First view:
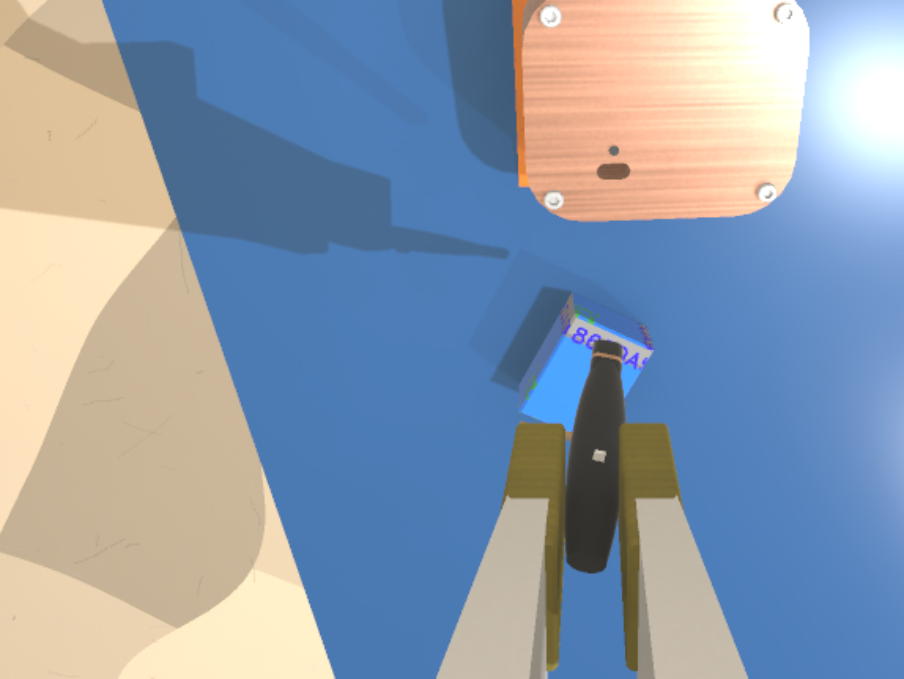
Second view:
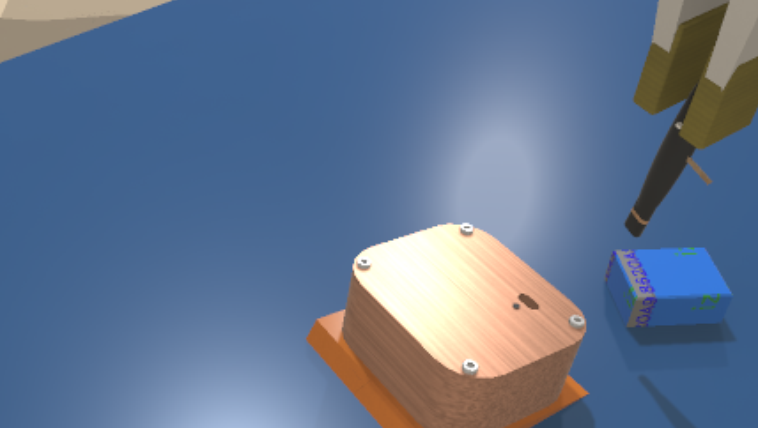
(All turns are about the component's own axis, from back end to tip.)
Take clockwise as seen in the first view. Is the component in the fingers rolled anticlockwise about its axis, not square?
no
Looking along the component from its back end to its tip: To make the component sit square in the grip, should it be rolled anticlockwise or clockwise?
anticlockwise
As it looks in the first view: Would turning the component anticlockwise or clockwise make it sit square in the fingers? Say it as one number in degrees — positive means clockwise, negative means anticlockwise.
-11
